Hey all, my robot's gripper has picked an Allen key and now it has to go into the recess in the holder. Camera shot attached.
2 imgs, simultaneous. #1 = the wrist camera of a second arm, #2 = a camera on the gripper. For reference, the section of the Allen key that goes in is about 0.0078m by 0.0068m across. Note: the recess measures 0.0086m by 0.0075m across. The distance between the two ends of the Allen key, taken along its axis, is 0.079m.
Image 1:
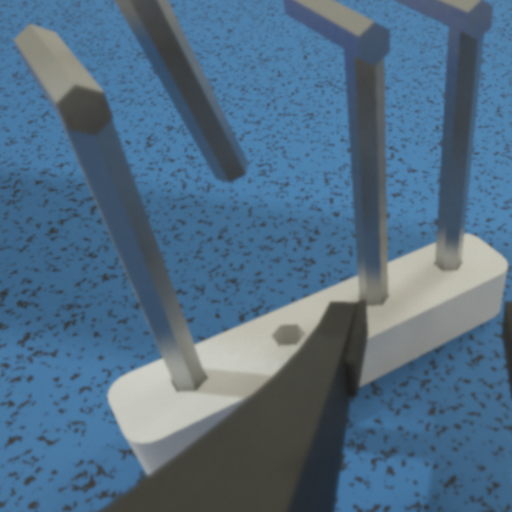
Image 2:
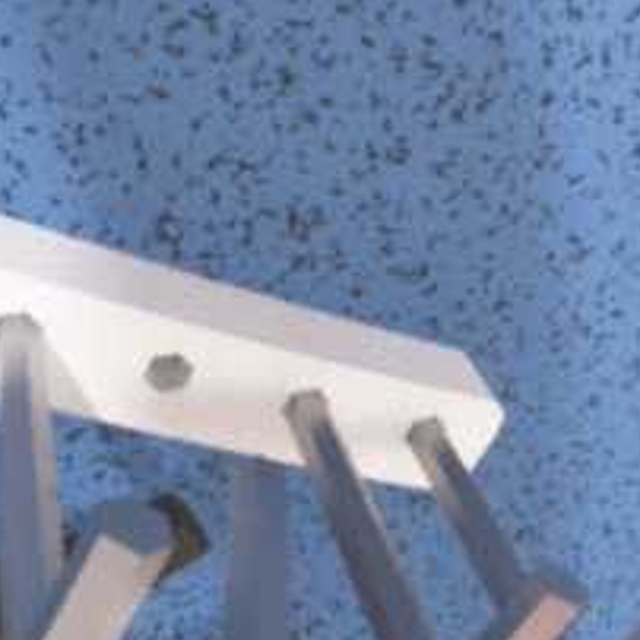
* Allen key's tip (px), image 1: (233, 172)
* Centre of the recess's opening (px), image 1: (288, 334)
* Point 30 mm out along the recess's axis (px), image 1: (269, 236)
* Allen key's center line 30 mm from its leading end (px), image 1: (160, 35)
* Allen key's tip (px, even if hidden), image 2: (257, 476)
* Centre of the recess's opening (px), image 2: (168, 373)
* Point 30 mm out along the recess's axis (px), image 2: (202, 503)
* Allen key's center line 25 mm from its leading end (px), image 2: (257, 621)
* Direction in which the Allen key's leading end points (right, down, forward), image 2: [0.00, -0.32, 0.95]
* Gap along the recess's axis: 38.8 mm
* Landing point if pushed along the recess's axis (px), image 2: (200, 305)
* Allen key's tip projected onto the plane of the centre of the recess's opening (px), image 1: (263, 305)

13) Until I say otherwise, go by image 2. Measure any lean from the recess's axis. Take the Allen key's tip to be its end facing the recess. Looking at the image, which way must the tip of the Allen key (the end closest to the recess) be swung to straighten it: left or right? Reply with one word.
left

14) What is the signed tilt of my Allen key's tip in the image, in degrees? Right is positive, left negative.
12°

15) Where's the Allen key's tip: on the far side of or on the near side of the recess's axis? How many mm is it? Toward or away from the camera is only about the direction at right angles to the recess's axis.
Near side, 11.1 mm

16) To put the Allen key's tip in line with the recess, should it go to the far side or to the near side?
Far side

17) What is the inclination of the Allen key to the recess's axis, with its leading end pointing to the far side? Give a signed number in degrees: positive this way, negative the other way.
+8

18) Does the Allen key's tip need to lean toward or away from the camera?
It needs to lean toward the camera.
